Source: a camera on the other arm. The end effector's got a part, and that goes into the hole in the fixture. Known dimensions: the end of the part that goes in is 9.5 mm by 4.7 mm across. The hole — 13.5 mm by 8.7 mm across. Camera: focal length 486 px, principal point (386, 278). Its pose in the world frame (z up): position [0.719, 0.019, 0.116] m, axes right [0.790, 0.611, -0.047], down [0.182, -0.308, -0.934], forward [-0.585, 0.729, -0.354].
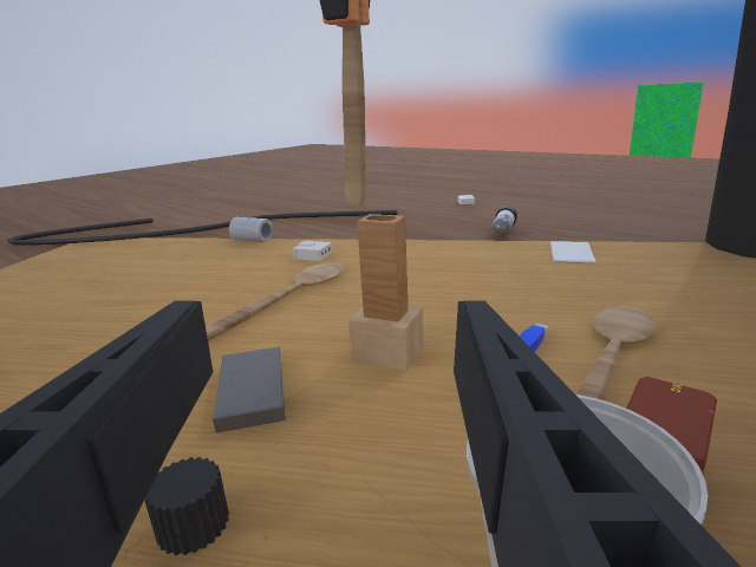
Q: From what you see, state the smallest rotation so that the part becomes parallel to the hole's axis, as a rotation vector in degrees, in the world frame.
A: [1, -3, 0]
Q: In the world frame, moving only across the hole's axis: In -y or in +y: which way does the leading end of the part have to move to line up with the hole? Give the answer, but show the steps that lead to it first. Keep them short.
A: Move right ≈ 10.4 mm, along [0.76, 0.65, 0.00]
Move away from the camera ≈ -4.8 mm, along [-0.65, 0.76, 0.00]
y: 10.4 × 0.65 + -4.8 × 0.76 = 3.1 mm
Answer: +y
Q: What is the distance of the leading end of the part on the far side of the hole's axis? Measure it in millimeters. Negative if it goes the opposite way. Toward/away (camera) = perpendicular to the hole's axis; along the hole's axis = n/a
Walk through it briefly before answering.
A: Leading end at (356, 204), hole at (381, 218)
Gap along the axis ≈ 5.6 mm
Pushed straight in, it lands at (357, 216)
Its miss has a component of 2.6 px away from the camera
Scale that way ≈ 0.54 px/mm
Offset = 2.6 / 0.54 = 4.8 mm
Answer: 4.8
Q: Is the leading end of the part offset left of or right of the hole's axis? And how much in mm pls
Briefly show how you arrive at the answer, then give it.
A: Leading end at (356, 204), hole at (381, 218)
Gap along the axis ≈ 5.6 mm
Pushed straight in, it lands at (357, 216)
Its miss has a component of 24.0 px left
Scale that way ≈ 2.31 px/mm
Offset = 24.0 / 2.31 = 10.4 mm
Answer: Left, 10.4 mm
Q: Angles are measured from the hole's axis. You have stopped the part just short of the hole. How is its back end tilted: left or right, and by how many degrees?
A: Right, 2°
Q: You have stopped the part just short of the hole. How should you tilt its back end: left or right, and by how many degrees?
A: Left, 2°
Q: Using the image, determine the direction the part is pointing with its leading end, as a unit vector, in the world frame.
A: [-0.05, -0.01, -1.00]
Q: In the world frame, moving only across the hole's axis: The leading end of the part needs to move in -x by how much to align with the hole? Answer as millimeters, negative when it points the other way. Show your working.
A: Move right ≈ 10.4 mm, along [0.76, 0.65, 0.00]
Move away from the camera ≈ -4.8 mm, along [-0.65, 0.76, 0.00]
x: 10.4 × 0.76 + -4.8 × -0.65 = 11.0 mm
Answer: -11.0
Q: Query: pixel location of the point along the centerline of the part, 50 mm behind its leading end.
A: (353, 79)
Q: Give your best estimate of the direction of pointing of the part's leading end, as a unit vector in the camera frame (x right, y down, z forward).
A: [0.00, 0.93, 0.37]
